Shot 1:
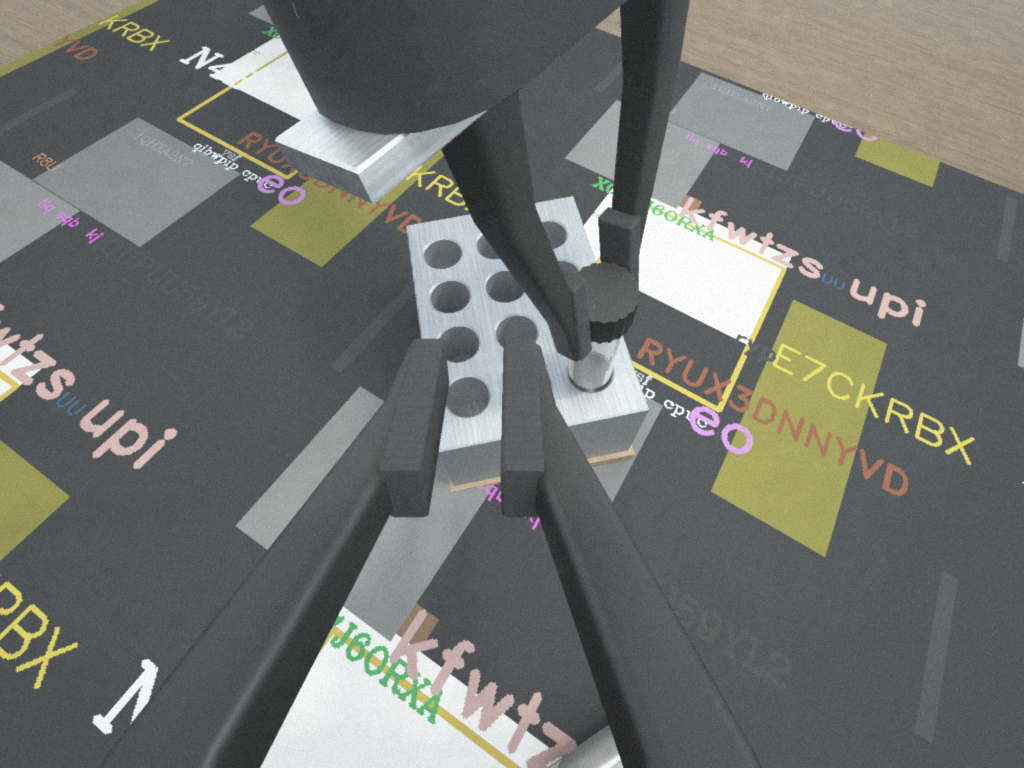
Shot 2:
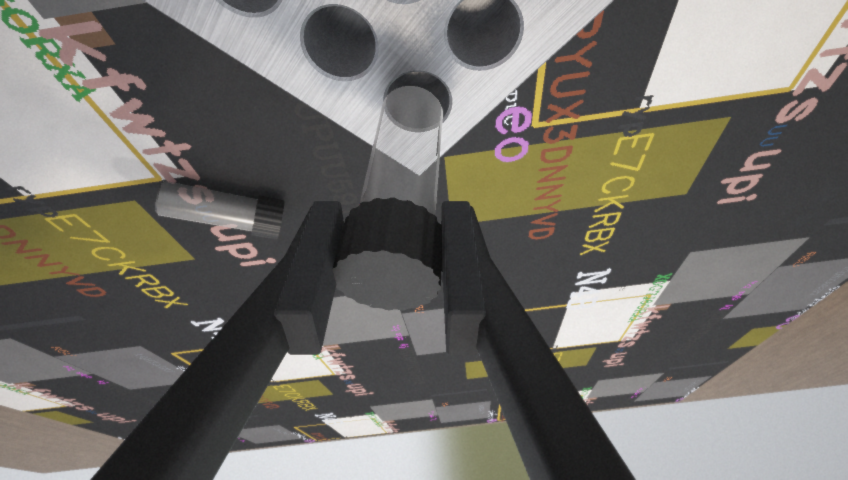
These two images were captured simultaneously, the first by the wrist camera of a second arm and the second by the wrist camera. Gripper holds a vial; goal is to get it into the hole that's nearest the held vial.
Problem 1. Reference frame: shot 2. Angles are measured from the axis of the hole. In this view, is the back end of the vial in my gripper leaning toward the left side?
Yes
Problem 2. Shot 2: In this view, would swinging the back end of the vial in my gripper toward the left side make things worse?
Yes
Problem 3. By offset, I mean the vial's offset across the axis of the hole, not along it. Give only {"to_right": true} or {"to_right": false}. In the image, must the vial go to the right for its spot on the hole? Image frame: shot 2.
{"to_right": true}
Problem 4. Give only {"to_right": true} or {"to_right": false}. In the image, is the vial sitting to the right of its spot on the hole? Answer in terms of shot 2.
{"to_right": false}
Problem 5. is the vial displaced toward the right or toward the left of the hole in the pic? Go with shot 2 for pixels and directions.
toward the left
